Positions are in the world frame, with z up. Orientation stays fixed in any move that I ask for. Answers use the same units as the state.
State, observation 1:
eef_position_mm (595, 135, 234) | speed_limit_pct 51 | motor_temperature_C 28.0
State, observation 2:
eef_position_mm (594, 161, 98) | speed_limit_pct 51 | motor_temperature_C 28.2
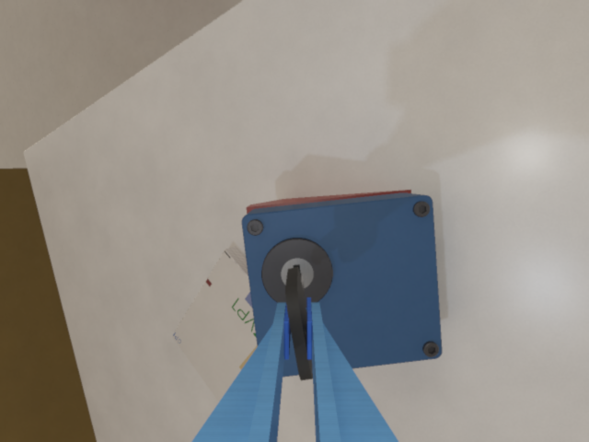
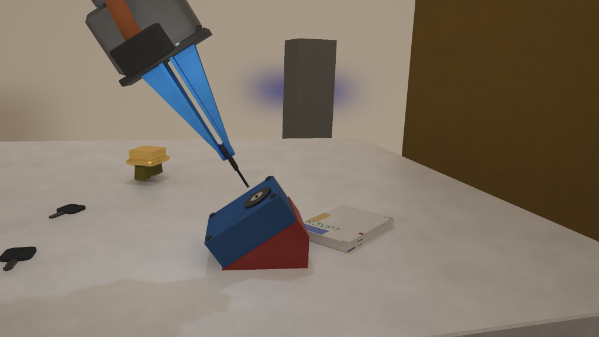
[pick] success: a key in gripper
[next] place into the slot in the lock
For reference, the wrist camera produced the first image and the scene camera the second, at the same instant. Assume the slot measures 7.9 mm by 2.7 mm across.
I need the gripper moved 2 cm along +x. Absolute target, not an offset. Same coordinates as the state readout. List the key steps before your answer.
Now at (594, 161, 98)
Move by (20, 0, 0)
x: 594 + 20 = 614
y: 161 + 0 = 161
z: 98 + 0 = 98
So: (614, 161, 98)
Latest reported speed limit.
51%
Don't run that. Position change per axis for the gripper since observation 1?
(-1, 26, -136)
